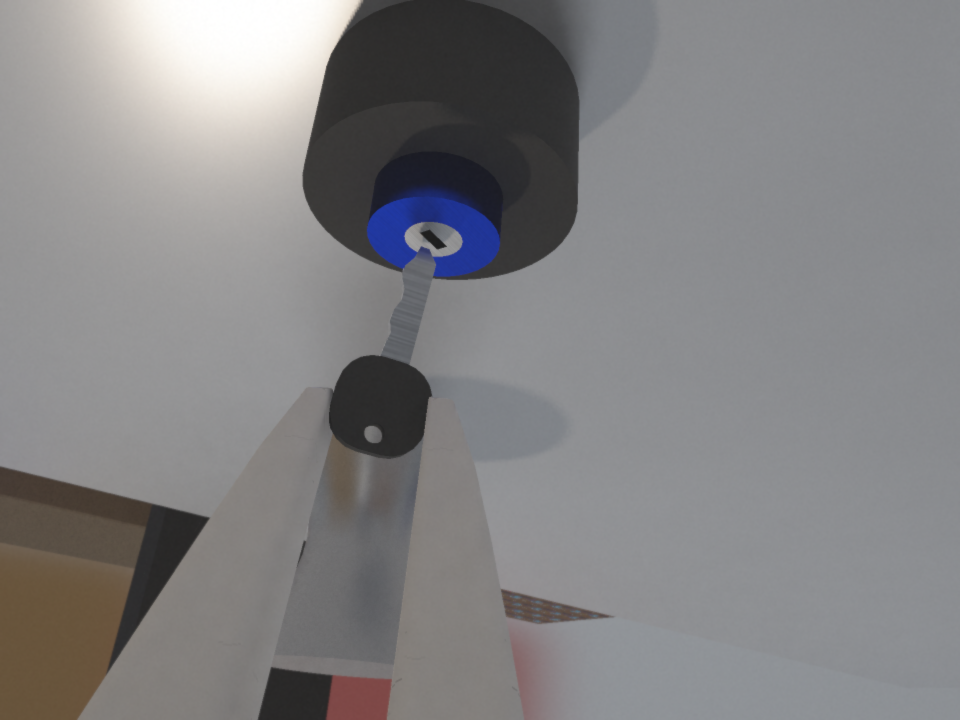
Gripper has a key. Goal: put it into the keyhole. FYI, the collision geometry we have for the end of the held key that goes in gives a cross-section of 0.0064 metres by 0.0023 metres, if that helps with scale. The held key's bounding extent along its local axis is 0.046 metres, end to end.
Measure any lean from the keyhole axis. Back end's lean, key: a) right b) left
b

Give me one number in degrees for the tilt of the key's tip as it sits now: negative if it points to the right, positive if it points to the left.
-7°

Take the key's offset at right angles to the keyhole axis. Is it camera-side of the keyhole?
No.

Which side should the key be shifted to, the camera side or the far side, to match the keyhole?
The camera side, 1 mm.

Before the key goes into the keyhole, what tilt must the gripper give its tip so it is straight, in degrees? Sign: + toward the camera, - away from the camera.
-8°

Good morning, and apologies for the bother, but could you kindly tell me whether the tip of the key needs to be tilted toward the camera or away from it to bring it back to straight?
Away

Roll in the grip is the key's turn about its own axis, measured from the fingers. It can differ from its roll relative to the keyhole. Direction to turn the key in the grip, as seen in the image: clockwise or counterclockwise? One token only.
counterclockwise

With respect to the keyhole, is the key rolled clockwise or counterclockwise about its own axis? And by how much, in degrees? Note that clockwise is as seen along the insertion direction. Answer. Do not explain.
counterclockwise, 41 degrees

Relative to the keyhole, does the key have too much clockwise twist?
No.
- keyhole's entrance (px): (433, 239)
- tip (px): (423, 249)
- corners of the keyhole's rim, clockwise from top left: (419, 232), (429, 229), (447, 246), (437, 249)
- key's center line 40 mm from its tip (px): (375, 426)
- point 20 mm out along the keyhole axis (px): (423, 320)
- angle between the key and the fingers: 35 degrees
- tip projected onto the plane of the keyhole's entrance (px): (424, 242)
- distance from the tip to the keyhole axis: 2 mm
